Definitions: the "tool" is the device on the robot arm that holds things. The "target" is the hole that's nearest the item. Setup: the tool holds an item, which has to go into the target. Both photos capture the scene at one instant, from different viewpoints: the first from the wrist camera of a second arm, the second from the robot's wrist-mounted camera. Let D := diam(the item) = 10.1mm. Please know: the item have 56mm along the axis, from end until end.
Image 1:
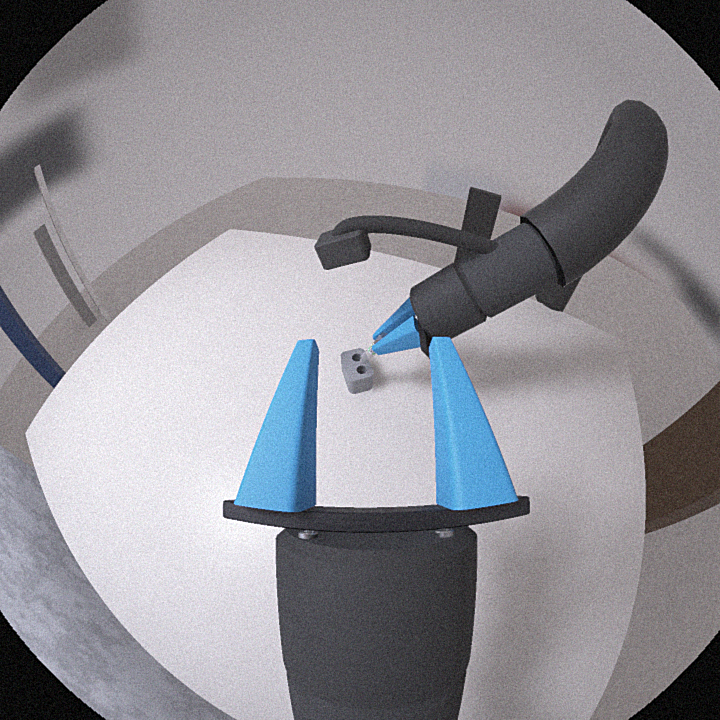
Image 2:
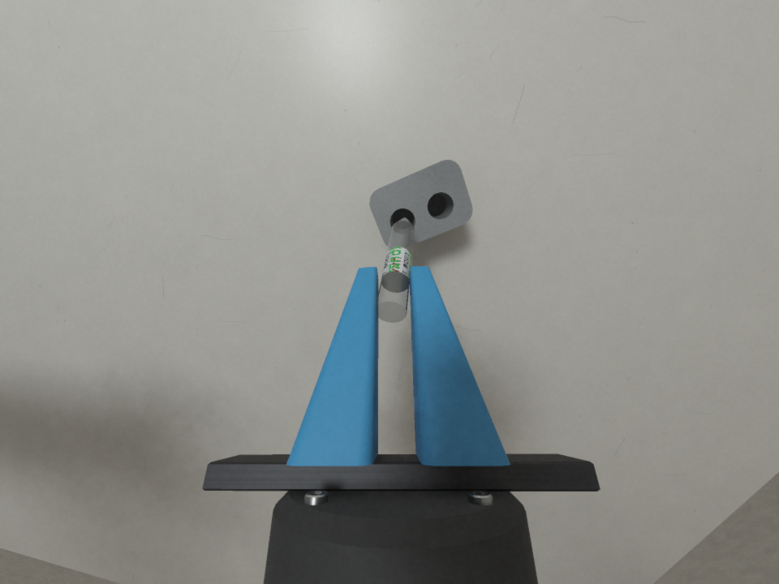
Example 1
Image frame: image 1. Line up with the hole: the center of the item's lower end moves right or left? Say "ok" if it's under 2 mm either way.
ok
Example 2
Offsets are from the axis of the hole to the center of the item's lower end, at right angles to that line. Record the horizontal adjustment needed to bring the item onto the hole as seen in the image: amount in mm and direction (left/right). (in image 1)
1 mm right
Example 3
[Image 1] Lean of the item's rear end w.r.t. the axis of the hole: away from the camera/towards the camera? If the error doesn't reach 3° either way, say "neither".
Towards
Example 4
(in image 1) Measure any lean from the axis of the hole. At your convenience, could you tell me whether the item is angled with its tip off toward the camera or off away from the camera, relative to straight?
Away
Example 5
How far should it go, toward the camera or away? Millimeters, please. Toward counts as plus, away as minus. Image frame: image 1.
+1 mm
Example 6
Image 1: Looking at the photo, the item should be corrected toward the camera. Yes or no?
Yes
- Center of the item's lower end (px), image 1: (360, 363)
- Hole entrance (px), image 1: (361, 369)
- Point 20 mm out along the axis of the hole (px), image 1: (361, 358)
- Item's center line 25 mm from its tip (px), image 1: (370, 352)
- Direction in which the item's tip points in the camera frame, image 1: [-0.45, 0.48, 0.75]
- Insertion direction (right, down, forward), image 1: [-0.02, 0.63, 0.77]
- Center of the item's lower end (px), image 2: (404, 220)
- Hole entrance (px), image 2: (402, 221)
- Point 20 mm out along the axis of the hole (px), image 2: (402, 225)
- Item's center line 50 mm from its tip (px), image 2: (392, 298)
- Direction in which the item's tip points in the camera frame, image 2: [0.12, -0.69, 0.71]
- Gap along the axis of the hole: 10 mm
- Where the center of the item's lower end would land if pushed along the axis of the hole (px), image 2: (404, 218)
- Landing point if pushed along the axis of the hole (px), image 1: (360, 368)
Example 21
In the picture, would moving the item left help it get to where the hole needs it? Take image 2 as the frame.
Yes
